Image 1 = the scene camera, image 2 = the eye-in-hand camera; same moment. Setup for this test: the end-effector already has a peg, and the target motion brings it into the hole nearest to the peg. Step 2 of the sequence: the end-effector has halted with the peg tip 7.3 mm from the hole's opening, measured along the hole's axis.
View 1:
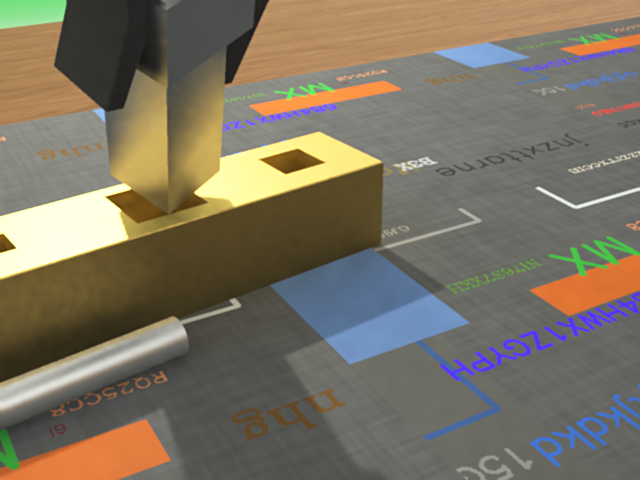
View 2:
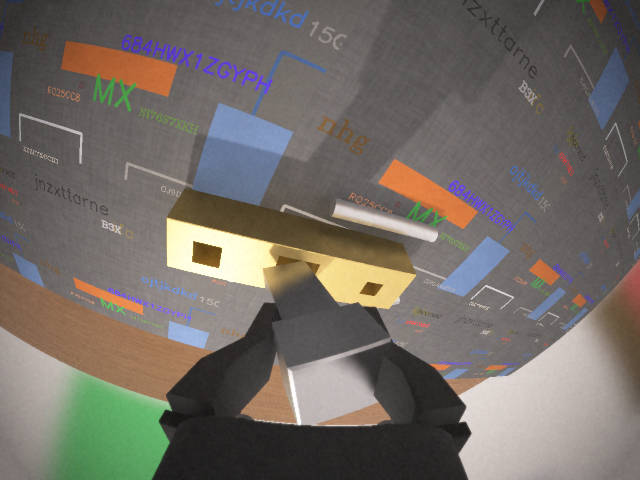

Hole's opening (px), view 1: [155, 199]
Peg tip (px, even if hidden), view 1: [165, 175]
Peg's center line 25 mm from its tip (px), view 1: [164, 122]
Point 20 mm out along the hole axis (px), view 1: [150, 145]
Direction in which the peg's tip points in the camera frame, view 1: [-0.13, 0.61, 0.78]
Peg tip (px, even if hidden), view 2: [285, 282]
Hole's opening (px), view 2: [293, 274]
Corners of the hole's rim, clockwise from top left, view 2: [279, 255], [320, 264], [306, 290], [269, 283]
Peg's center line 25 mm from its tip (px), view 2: [295, 302]
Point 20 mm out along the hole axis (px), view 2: [294, 298]
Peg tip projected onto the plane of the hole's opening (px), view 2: [285, 274]
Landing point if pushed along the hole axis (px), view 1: [167, 194]

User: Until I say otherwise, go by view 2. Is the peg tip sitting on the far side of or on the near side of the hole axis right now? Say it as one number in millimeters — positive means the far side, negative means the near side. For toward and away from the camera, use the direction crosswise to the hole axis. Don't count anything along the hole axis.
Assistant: -0.1

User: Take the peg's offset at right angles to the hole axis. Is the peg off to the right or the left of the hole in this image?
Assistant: The left

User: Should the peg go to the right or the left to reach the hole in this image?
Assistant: The right

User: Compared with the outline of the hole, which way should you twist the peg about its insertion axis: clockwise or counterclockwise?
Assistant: Twist it clockwise.

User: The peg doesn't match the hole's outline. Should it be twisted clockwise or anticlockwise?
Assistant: clockwise

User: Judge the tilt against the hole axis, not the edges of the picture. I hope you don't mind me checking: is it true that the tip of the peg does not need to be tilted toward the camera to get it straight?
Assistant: No

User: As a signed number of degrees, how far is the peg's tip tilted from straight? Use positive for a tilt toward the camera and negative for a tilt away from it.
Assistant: -21°

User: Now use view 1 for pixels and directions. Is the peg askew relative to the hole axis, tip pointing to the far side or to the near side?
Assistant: Far side

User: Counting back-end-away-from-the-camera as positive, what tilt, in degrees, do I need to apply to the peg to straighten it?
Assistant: 25 degrees
